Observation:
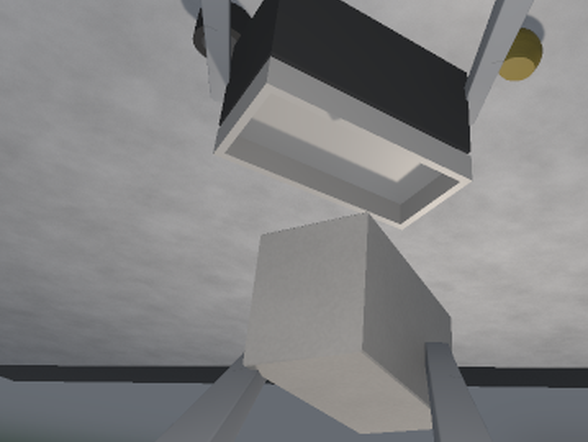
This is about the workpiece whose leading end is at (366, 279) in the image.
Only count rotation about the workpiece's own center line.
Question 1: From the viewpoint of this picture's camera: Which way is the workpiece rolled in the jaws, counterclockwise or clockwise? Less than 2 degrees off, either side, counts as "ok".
counterclockwise

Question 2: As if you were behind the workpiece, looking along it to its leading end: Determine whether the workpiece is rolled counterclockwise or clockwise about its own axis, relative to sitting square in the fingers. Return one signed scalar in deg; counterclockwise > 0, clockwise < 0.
+22.5

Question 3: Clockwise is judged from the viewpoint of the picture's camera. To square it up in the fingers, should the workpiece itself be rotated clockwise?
yes
